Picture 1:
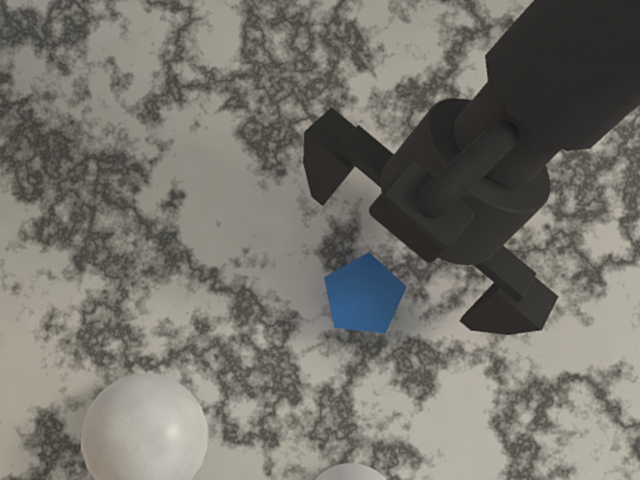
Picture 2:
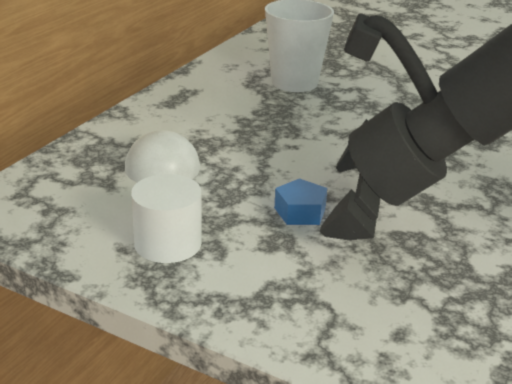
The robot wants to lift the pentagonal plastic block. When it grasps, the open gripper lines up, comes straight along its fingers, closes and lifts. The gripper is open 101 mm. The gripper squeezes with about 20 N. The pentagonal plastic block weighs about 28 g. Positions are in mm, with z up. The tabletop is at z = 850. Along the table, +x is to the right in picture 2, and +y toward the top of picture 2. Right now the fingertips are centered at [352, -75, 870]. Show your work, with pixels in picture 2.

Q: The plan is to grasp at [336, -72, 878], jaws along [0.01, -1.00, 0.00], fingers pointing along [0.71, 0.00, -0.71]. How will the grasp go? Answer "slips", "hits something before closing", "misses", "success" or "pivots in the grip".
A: Open fingertips: [309, 159] and [317, 219]
Their height above the table: 28 mm
Way in: clear.
Between the pads: nothing. They close 7 mm short of it.
Answer: misses
